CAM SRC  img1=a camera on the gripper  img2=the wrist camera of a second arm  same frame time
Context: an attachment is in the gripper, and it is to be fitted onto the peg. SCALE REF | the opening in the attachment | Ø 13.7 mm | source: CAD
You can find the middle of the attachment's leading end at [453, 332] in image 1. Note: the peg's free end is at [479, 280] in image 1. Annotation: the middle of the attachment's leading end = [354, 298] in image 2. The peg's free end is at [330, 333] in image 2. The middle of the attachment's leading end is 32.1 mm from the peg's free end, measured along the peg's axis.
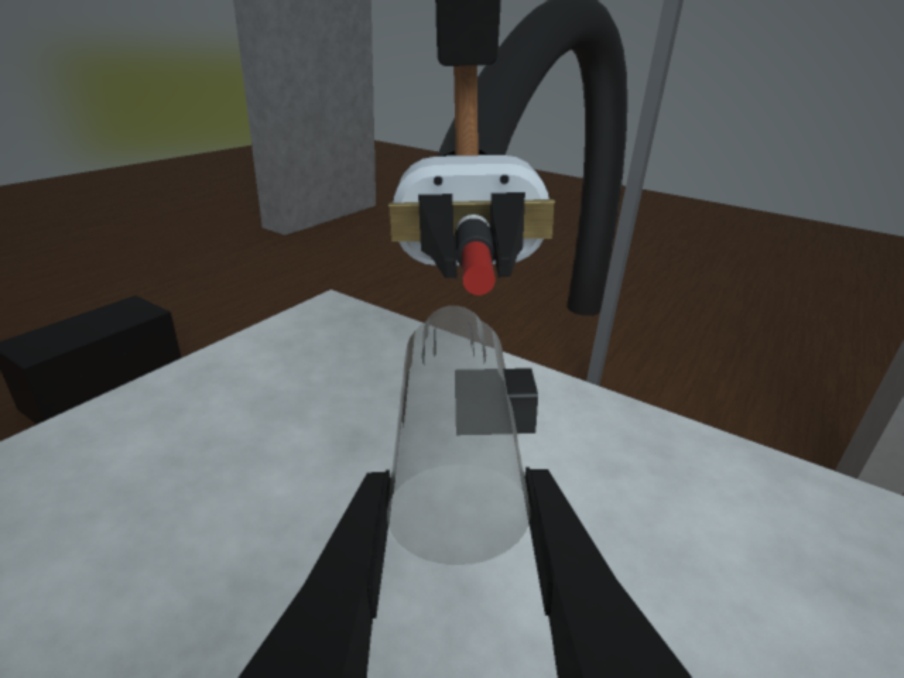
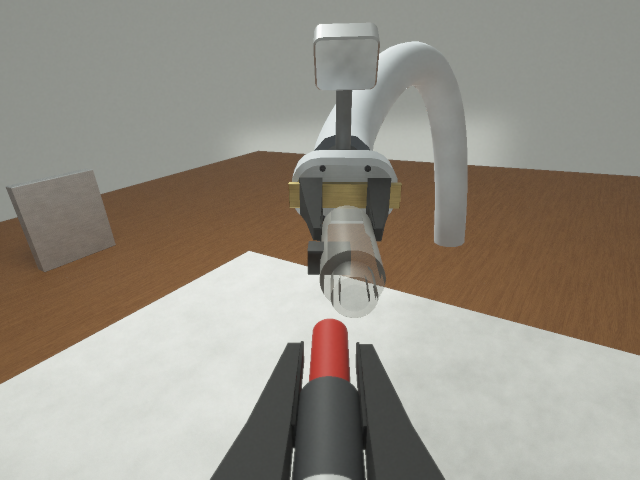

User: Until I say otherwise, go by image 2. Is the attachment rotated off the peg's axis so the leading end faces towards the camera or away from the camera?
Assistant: towards
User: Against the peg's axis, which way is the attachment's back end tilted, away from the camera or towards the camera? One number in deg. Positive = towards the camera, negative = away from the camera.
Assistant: -2.0
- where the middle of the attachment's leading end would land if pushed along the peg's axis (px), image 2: [359, 347]
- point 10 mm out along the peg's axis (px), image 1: [480, 290]
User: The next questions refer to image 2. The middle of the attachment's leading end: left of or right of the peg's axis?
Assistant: right
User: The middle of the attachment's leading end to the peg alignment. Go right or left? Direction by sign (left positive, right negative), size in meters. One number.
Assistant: 0.0102
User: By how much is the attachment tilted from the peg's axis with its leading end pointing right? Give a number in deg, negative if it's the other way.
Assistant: 0.5
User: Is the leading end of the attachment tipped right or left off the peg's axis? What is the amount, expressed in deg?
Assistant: right, 0.5°
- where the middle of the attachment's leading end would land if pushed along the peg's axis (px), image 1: [452, 295]
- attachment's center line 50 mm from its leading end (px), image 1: [455, 422]
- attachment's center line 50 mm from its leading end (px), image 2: [349, 250]
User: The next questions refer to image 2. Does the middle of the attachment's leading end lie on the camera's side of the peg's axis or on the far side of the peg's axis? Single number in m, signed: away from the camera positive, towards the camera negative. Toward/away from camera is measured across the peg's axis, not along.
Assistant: 0.0069
